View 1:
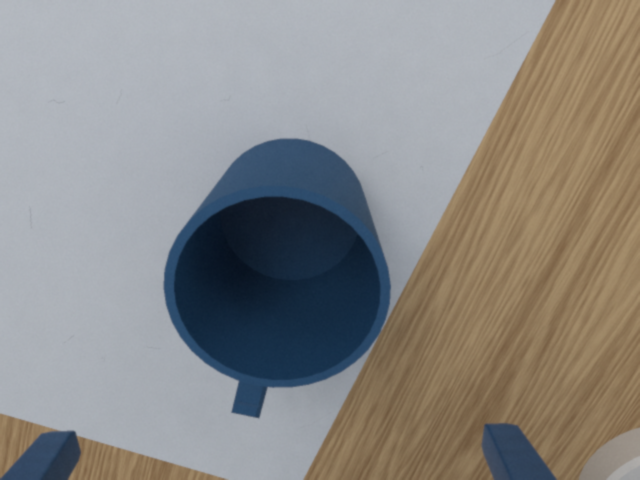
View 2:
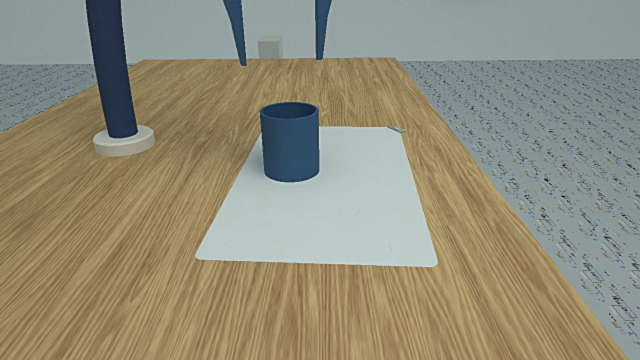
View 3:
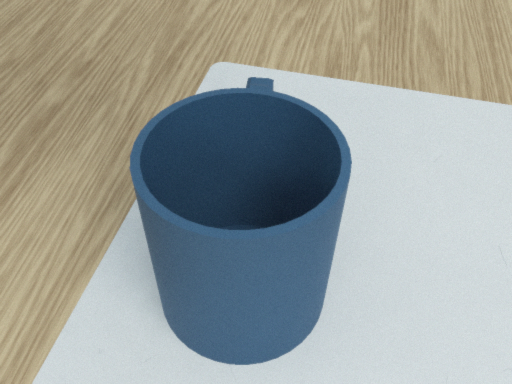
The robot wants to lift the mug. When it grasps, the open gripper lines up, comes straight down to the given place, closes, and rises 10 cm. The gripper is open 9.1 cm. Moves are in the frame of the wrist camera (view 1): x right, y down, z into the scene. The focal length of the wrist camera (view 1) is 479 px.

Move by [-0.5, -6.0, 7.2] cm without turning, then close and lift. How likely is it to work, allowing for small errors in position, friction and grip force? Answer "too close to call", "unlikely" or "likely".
too close to call
